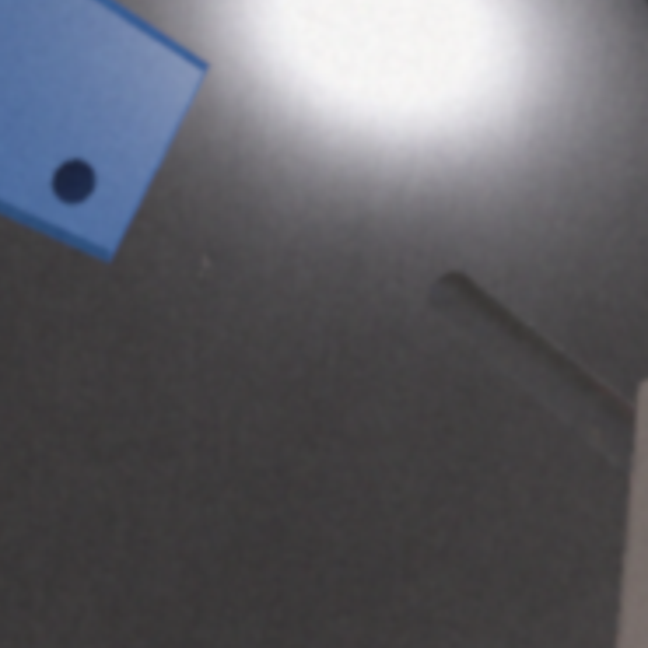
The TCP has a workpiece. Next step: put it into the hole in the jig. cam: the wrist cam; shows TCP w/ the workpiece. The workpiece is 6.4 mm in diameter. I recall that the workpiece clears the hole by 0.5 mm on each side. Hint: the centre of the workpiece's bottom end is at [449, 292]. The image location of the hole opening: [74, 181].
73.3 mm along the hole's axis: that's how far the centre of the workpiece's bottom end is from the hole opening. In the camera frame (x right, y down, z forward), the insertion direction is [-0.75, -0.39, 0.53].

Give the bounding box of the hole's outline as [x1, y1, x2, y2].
[51, 158, 96, 205]
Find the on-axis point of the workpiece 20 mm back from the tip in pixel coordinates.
[540, 365]
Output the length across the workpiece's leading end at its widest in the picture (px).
50
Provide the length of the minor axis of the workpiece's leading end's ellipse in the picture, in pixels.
38
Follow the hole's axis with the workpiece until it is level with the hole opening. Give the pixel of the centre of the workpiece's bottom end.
[128, 140]
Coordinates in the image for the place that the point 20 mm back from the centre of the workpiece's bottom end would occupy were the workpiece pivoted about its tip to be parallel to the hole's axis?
[566, 347]
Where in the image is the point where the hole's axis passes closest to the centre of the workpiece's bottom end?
[390, 348]
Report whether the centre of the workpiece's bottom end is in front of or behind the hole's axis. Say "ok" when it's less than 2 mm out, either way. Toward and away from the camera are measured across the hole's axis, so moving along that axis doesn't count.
Behind
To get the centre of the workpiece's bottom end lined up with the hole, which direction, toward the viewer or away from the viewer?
Toward
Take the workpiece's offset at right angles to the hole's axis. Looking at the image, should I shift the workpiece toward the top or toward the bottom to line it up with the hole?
Shift it toward the bottom of the image.
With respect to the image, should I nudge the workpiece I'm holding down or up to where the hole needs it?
down
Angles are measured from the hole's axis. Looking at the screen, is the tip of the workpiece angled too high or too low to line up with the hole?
Too high
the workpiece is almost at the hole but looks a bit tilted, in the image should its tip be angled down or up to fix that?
its tip should be angled down.
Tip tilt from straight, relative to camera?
7° away from the camera.
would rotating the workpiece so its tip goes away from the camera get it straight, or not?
no
